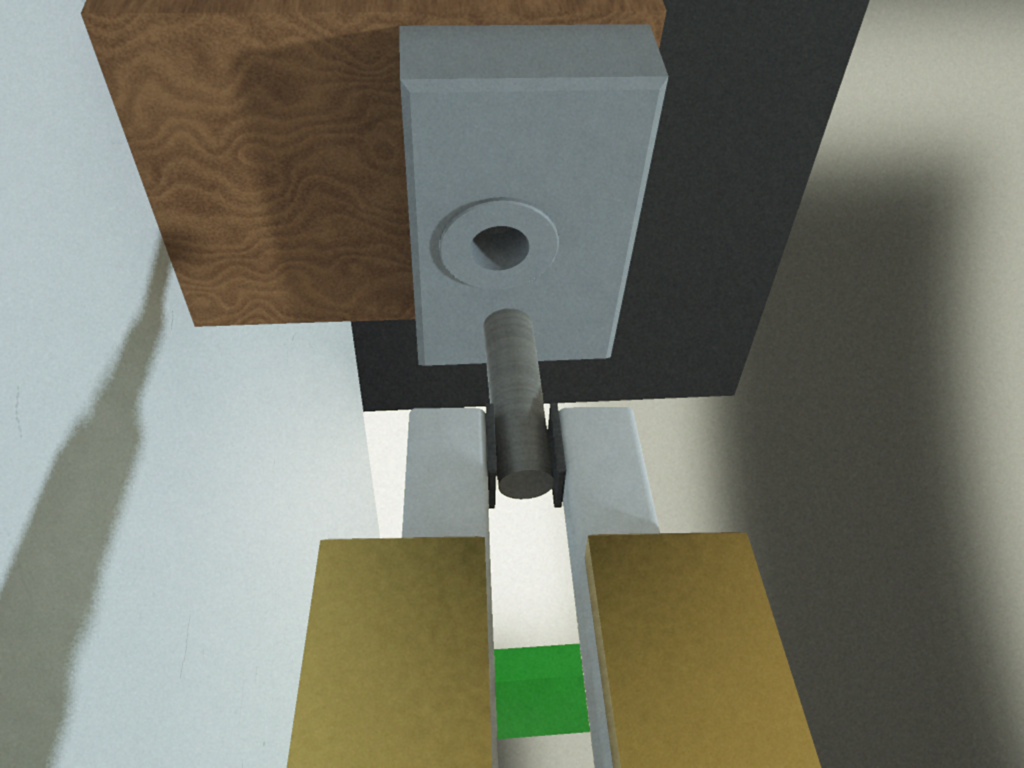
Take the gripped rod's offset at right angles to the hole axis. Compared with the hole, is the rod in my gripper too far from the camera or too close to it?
It's too far from the camera.
